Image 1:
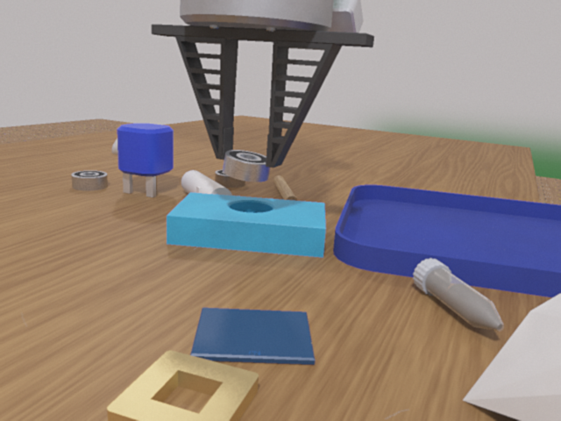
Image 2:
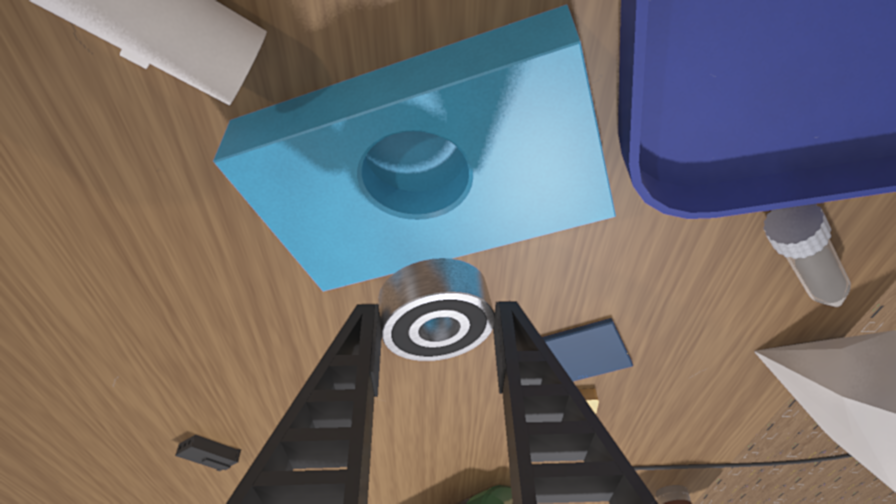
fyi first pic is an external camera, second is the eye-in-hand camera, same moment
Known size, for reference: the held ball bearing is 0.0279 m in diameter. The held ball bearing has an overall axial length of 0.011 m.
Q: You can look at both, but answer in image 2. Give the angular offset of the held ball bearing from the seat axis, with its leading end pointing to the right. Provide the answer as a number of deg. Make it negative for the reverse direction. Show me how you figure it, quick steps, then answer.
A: Leading end at x=432, y=295
10 mm back along its center line: x=439, y=327
If it were straight, that would be at x=433, y=327
The difference has a component of 6.1 px to the right
At about 4.11 px/mm, that's 6.1 / 4.11 = 1.5 mm
Its back end leans asin(1.5 / 10) = 9° that way, so its leading end points to the left
Answer: -9
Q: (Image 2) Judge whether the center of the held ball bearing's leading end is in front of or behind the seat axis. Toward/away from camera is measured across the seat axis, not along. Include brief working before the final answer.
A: Image 2: leading end at x=432, y=295, seat at x=415, y=178
Image 1: leading end at x=245, y=174, seat at x=251, y=206
Let g be the gap along the axis, d the offset away from image 2's camera, and s the offset to the right in image 2
s ≈ 4.9 mm
In image 2 it looks 29.4 mm out along the axis: 0.65 g + 0.76 d - 0.02 s = 29.4
In image 1 it looks 19.0 mm out along the axis: 0.96 g - 0.24 d - 0.13 s = 19.0
Solving: g = 24.8 mm, d = 17.6 mm
Answer: Behind
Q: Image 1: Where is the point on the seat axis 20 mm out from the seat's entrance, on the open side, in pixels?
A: x=252, y=175
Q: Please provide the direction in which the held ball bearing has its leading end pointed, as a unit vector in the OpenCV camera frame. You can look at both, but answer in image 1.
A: [-0.20, 0.92, 0.33]
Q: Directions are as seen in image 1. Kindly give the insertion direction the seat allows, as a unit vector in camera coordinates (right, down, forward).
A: [-0.06, 0.96, 0.28]
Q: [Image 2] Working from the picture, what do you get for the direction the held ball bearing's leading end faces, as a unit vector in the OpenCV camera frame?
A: [-0.18, -0.72, 0.67]
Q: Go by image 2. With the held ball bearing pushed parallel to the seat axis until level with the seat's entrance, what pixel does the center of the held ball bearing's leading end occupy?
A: x=432, y=226
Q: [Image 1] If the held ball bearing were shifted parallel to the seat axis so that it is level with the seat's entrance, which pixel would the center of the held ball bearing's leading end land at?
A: x=243, y=213
